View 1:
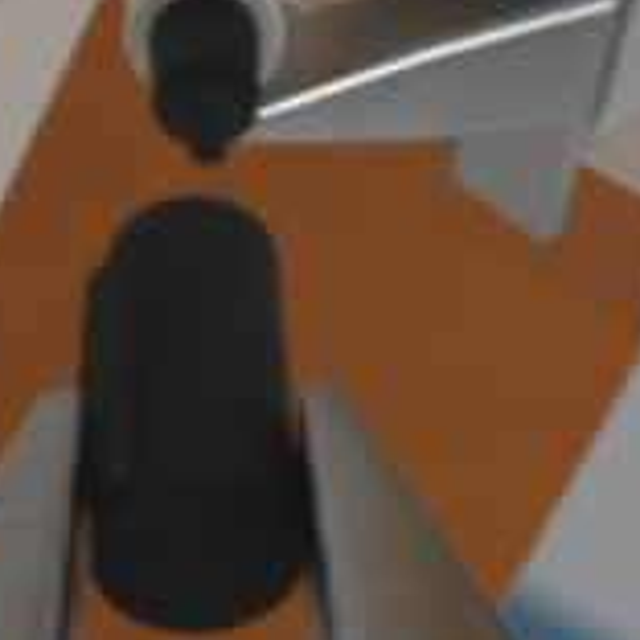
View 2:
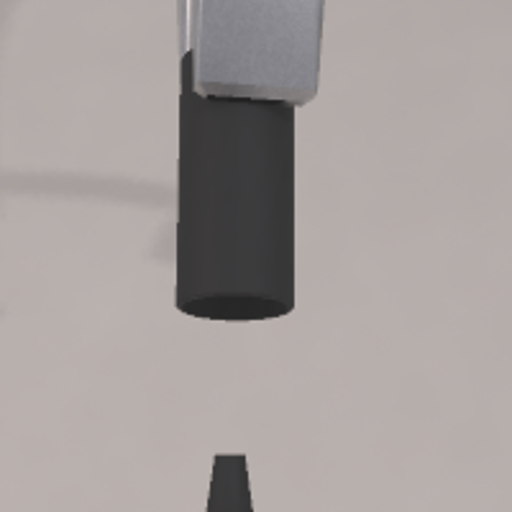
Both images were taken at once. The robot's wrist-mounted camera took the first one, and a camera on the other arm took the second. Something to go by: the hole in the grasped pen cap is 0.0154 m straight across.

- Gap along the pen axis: 21 mm
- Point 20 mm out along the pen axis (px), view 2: (230, 314)
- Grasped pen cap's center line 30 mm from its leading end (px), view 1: (196, 487)
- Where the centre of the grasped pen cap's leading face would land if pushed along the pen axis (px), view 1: (190, 144)
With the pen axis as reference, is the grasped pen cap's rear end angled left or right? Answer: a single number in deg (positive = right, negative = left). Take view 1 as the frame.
0
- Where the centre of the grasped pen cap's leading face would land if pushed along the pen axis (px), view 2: (234, 456)
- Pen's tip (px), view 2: (229, 455)
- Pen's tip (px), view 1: (207, 150)
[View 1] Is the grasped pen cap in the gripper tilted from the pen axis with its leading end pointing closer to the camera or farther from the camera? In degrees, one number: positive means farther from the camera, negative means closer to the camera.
0
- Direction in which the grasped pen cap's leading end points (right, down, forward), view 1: [-0.05, -0.46, 0.89]
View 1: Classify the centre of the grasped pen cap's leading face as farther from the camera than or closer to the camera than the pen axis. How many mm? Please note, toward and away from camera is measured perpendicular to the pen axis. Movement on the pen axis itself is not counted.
Closer, 1 mm
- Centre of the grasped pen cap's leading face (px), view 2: (235, 308)
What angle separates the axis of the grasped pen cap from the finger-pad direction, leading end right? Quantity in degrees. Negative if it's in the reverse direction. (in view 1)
0
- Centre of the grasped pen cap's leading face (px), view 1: (192, 264)
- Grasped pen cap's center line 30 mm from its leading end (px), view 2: (236, 113)
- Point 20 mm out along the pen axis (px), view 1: (211, 261)
